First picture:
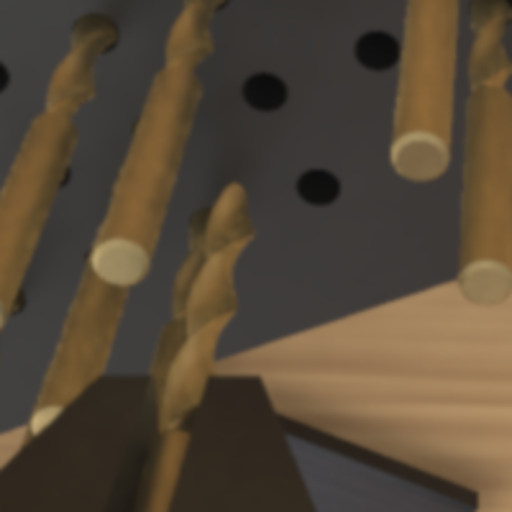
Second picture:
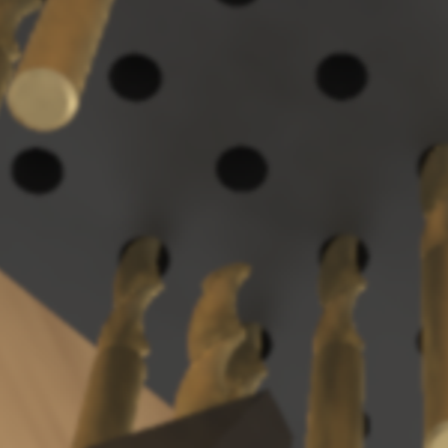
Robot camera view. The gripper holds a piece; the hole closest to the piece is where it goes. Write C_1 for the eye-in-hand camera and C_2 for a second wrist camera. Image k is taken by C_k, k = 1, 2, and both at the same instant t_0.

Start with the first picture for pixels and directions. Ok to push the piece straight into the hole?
Yes. It's lined up and straight, so push it straight in.
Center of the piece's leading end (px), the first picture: (237, 202)
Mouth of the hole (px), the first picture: (265, 92)
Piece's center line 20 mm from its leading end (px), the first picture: (199, 360)
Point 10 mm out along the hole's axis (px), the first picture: (250, 152)
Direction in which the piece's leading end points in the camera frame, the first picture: [0.00, -0.48, 0.88]
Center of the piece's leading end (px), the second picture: (226, 277)
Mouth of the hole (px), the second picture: (241, 169)
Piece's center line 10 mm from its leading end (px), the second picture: (214, 350)
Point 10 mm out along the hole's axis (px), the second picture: (232, 228)
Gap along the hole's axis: 17.3 mm
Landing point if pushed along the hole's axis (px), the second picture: (243, 170)
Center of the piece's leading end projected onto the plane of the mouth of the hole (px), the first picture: (263, 92)
